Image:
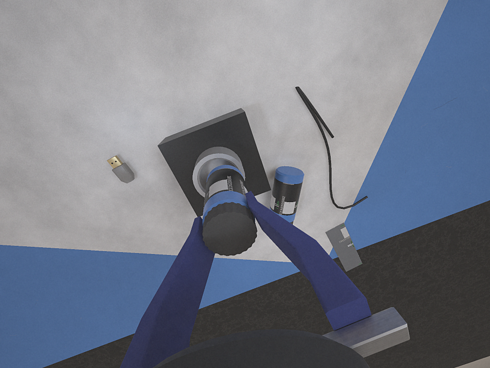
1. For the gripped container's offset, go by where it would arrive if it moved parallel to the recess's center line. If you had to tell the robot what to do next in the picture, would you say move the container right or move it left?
I'd say move it left.

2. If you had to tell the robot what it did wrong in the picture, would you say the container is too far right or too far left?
I'd say it's too far right.
